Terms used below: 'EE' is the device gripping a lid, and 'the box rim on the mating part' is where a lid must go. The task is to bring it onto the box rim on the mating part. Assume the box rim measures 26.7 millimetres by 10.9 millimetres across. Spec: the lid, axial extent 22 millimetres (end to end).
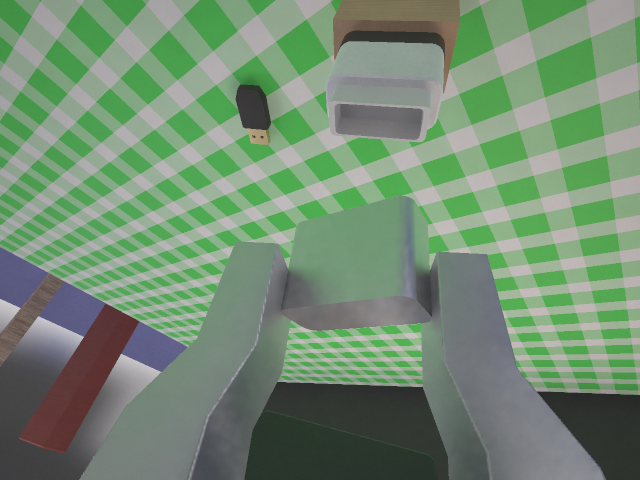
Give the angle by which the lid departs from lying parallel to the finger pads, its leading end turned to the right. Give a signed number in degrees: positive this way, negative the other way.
0

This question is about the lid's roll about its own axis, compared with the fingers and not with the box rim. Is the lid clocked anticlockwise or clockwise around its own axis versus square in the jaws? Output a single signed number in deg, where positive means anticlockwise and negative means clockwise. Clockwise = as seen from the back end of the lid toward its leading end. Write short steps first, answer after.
Across its leading end, its midline runs from [307, 237] to [421, 210]
Square in the fingers, that would run from [297, 223] to [424, 228]
So it's rolled about 26° anticlockwise
Final answer: 26

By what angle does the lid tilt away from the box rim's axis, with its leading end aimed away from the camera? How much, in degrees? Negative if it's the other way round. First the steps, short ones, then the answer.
If it were straight, the lid would be seen about 50° from end-on
It's seen about 56° from end-on
Its back end leans 56 - 50 = 6° further from the camera, so its leading end points nearer to the camera
Final answer: -6

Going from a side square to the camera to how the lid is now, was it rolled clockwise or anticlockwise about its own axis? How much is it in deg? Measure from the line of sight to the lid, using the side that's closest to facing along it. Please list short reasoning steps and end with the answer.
Across its leading end, its midline runs from [307, 237] to [421, 210]
Square to the camera, that would run from [297, 221] to [423, 230]
So it's rolled about 29° anticlockwise
Final answer: 29° anticlockwise

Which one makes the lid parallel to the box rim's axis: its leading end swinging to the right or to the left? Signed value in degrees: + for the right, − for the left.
6

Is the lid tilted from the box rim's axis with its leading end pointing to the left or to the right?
left

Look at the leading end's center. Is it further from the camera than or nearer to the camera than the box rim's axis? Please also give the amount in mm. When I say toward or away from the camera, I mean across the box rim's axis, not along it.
7.2 mm further

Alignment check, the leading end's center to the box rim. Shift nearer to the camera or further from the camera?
nearer

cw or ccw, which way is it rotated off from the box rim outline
ccw

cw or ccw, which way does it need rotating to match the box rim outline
cw
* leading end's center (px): [359, 225]
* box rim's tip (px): [377, 122]
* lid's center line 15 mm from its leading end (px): [354, 283]
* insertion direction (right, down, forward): [0.22, -0.78, 0.58]
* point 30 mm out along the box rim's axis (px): [360, 201]
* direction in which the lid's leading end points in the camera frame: [0.12, -0.85, 0.52]
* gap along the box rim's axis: 31.0 mm
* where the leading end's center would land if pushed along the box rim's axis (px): [375, 144]
